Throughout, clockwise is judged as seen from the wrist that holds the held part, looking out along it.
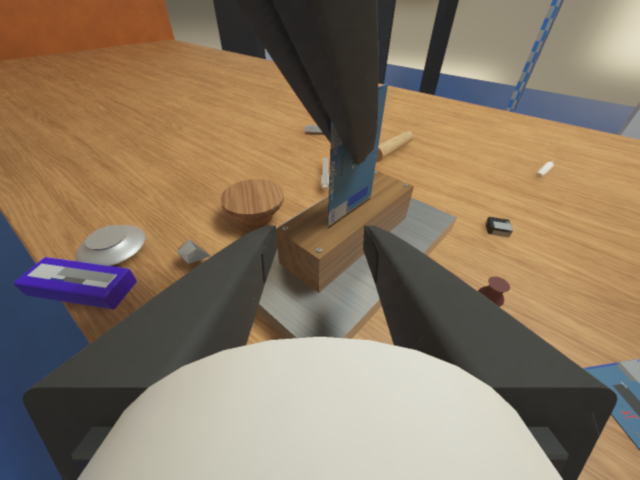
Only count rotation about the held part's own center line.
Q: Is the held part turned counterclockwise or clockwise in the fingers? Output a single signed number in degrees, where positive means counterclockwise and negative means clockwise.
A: 5
